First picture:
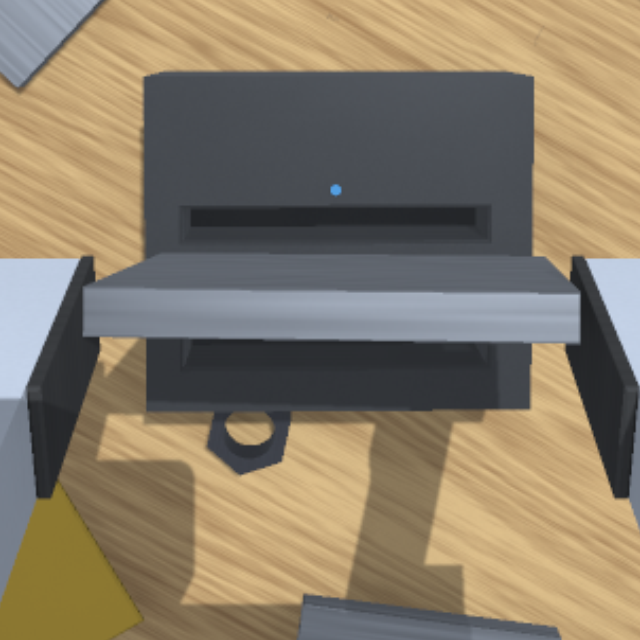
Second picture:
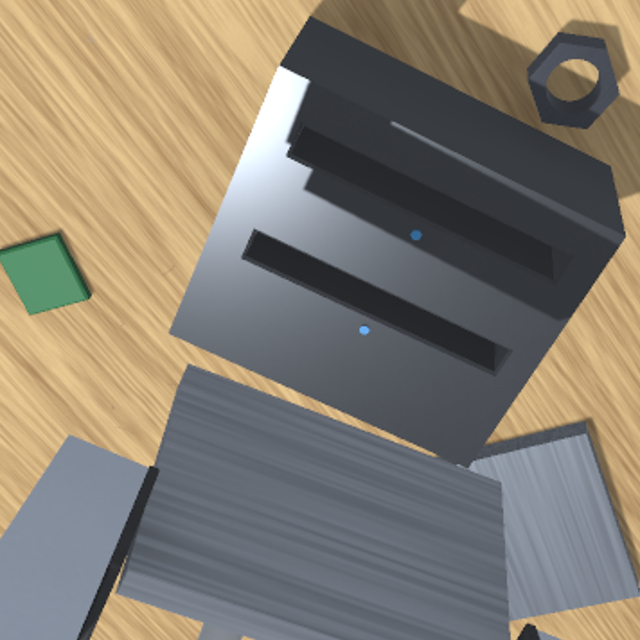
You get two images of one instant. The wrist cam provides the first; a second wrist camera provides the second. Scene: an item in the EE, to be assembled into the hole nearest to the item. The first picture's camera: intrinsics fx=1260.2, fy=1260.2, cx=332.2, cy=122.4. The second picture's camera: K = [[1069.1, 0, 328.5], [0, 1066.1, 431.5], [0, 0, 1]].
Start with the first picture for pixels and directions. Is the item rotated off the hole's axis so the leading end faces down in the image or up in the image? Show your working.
Leading end at (351, 273)
30 mm back along its center line: (336, 300)
If it were straight, that would be at (360, 319)
The difference has a component of 19.6 px up in the image
At about 8.08 px/mm, that's 19.6 / 8.08 = 2.4 mm
Its tail end leans asin(2.4 / 30) = 5° that way, so its leading end points down in the image
Final answer: down

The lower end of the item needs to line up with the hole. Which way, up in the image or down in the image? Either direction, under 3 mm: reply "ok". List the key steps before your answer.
Leading end at (351, 273), hole at (335, 224)
Gap along the axis ≈ 47.7 mm
Pushed straight in, it lands at (342, 225)
Its miss has a component of 0.3 px down in the image
Scale that way ≈ 5.4 px/mm
Offset = 0.3 / 5.4 = 0.1 mm
Final answer: ok

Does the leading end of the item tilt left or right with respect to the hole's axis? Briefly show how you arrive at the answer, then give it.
Leading end at (351, 273)
30 mm back along its center line: (336, 300)
If it were straight, that would be at (360, 319)
The difference has a component of 23.8 px left
At about 8.18 px/mm, that's 23.8 / 8.18 = 2.9 mm
Its tail end leans asin(2.9 / 30) = 6° that way, so its leading end points right
Final answer: right

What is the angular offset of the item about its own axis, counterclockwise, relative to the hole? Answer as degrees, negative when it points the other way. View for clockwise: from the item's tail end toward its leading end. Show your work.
Across its leading end, its midline runs from (162, 271) to (544, 275)
Matched to the hole, that would run from (162, 271) to (544, 275)
So it's rolled about 0°
Final answer: 0

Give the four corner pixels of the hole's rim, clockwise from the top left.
(182, 209), (488, 208), (488, 240), (182, 241)

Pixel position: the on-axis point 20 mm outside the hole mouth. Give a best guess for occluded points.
(338, 242)

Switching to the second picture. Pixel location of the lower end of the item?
(343, 435)

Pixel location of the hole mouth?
(378, 304)

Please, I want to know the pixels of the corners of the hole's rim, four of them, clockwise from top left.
(255, 232), (508, 351), (494, 373), (244, 257)

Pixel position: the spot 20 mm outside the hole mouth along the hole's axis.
(367, 354)

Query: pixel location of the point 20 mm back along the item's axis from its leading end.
(333, 522)

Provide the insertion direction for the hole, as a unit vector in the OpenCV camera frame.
[0.14, -0.56, 0.82]

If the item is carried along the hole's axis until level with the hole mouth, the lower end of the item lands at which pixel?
(373, 301)

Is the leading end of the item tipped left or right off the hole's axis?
left

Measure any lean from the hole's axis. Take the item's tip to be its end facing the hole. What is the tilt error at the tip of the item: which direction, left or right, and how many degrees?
Left, 4°
